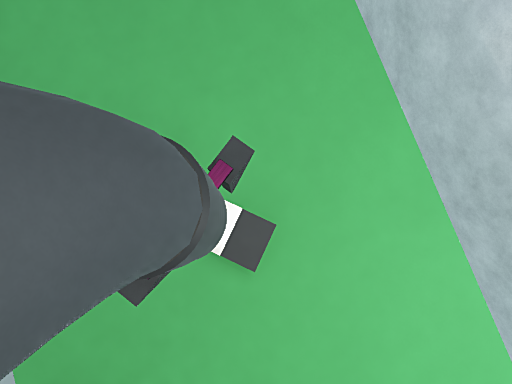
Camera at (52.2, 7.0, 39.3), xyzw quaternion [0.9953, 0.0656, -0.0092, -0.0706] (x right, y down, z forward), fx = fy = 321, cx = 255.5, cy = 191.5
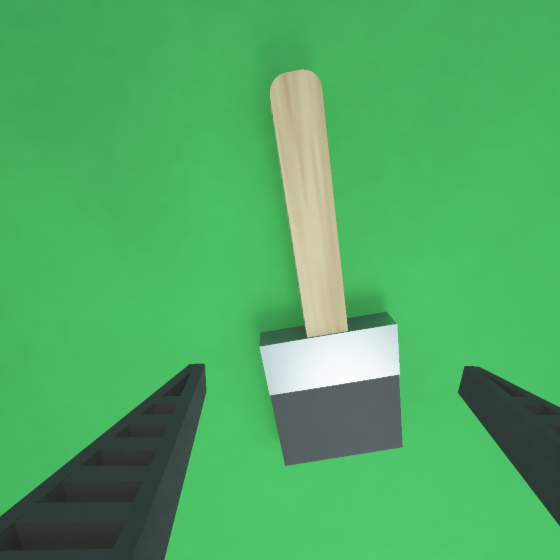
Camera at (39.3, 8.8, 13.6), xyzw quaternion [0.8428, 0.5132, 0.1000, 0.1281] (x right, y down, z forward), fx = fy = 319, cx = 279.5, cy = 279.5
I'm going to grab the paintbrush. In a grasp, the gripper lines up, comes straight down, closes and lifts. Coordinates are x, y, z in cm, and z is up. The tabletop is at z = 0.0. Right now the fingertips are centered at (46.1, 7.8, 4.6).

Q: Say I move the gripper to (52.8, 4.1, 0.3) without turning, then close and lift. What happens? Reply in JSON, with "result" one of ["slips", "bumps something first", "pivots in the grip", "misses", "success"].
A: {"result": "slips"}

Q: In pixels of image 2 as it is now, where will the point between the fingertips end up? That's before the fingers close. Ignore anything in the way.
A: (306, 450)

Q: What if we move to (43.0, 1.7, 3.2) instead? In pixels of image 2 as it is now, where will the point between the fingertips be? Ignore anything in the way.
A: (145, 359)

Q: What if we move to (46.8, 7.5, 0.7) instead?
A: (318, 341)

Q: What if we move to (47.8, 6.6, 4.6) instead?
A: (323, 428)
